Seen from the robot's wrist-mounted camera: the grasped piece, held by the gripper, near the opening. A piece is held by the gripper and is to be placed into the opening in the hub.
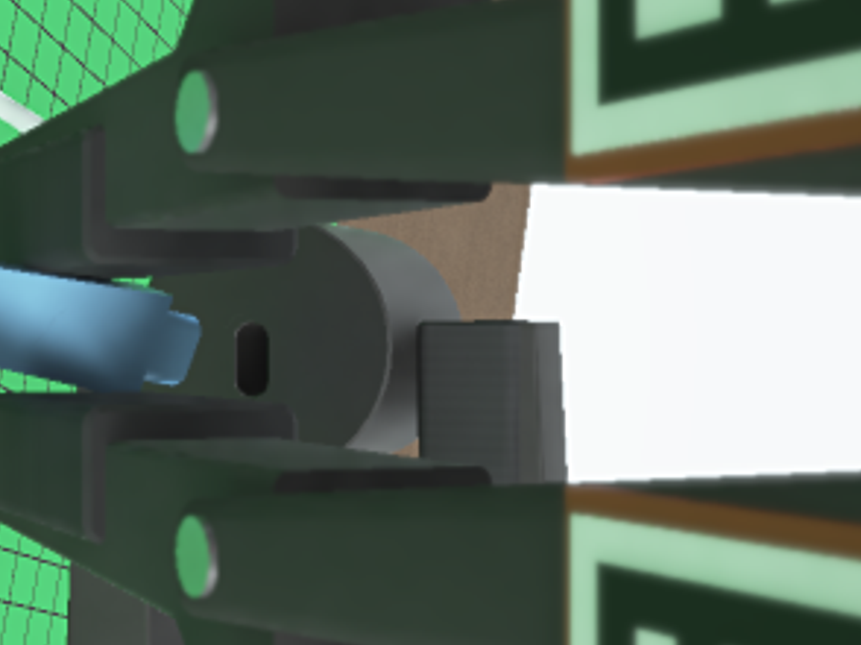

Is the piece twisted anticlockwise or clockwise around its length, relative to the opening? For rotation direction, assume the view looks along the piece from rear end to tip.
Clockwise
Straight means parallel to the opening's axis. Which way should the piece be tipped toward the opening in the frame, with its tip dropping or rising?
rising
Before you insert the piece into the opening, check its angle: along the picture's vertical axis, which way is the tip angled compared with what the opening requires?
Down
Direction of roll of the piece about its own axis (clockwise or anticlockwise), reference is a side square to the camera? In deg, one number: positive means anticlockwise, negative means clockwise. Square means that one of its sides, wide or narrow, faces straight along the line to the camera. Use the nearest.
-9
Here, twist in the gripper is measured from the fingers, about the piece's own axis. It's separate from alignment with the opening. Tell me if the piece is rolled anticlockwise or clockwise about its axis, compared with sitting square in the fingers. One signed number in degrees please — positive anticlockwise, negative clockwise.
-19
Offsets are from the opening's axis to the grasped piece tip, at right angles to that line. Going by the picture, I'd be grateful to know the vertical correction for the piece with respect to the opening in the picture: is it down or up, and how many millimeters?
Down, 1.1 mm
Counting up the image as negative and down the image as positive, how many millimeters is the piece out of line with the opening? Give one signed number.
-1.1 mm
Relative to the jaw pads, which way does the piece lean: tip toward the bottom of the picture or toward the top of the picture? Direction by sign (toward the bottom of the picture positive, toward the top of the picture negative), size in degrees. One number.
5
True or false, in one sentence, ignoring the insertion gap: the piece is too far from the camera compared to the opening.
True, it is too far from the camera.
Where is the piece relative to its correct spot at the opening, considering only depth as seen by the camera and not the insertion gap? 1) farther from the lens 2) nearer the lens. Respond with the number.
1
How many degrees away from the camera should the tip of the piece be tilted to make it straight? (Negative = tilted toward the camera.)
3°
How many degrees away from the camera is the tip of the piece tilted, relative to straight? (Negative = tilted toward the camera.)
-3°
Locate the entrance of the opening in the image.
x=251, y=359
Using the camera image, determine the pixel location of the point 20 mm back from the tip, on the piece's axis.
x=77, y=330
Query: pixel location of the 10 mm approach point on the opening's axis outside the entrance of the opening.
x=214, y=361
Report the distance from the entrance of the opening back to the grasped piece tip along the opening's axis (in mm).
12.6 mm
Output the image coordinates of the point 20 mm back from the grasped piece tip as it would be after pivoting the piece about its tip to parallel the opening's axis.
x=89, y=352
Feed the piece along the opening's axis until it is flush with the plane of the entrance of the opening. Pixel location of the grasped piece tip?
x=228, y=349
